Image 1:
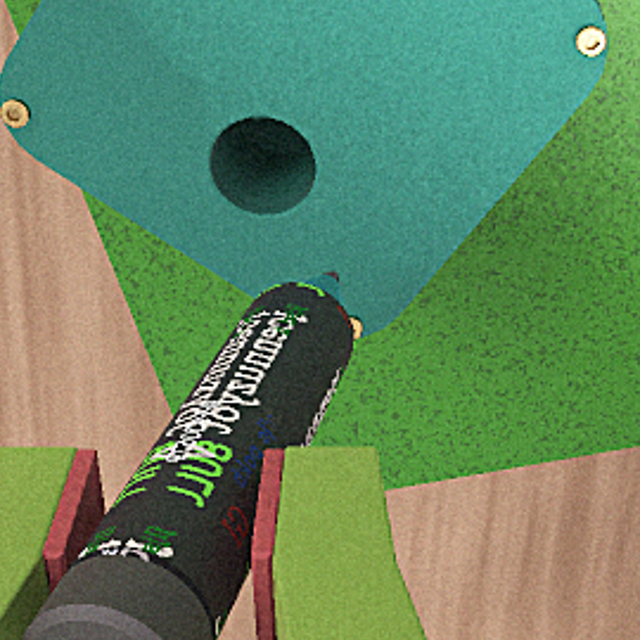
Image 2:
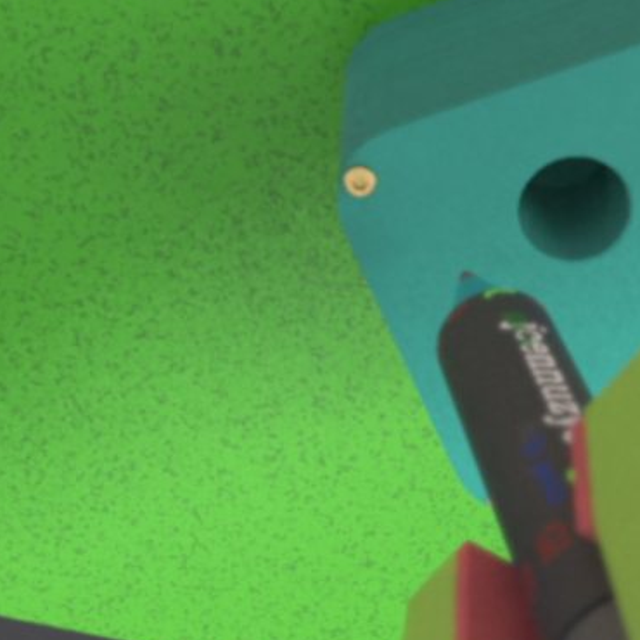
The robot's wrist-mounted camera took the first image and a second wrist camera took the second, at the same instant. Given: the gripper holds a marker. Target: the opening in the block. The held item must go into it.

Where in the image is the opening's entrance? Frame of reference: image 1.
(262, 168)

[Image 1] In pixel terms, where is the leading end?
(333, 275)

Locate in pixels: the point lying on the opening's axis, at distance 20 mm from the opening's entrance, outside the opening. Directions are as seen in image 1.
(243, 222)

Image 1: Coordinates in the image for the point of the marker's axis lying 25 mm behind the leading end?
(292, 346)

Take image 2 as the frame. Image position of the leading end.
(465, 275)

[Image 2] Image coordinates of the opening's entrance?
(574, 211)

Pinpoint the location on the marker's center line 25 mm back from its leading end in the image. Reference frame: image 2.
(502, 358)

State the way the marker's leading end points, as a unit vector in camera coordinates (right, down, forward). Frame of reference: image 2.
[-0.26, -0.57, 0.78]

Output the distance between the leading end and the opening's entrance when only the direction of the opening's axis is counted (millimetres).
13

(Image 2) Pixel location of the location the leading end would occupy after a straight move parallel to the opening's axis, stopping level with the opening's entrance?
(461, 232)

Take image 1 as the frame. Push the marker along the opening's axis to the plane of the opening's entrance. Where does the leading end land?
(340, 237)

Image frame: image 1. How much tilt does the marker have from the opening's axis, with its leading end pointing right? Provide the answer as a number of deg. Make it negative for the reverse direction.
9

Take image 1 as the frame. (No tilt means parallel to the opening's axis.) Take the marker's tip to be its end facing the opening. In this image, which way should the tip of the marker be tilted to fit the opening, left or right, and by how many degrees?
Left, 9 degrees

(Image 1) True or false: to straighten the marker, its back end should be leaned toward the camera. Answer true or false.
false

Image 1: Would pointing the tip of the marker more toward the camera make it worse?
No

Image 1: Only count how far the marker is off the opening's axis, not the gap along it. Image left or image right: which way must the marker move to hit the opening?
Image left

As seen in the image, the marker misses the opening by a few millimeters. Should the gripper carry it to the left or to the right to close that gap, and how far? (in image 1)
To the left, 15 mm

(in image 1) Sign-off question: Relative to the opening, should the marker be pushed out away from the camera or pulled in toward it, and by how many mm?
In toward the camera, 8 mm

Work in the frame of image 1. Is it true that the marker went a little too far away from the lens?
Yes
